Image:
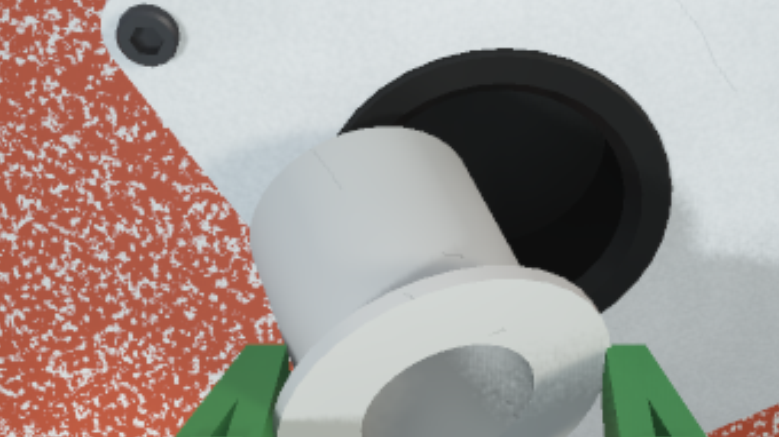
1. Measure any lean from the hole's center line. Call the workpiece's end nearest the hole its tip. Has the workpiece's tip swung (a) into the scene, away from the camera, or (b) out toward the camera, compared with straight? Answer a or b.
b
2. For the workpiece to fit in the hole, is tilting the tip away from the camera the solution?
Yes
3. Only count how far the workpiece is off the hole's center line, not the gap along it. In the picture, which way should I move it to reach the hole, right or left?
right
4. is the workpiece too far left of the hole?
yes
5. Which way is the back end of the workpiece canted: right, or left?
It's canted right.
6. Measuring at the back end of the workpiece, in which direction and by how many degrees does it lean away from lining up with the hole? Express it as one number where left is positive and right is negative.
-16°
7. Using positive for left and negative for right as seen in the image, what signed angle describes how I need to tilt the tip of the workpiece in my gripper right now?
-16°
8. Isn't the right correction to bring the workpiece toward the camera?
No
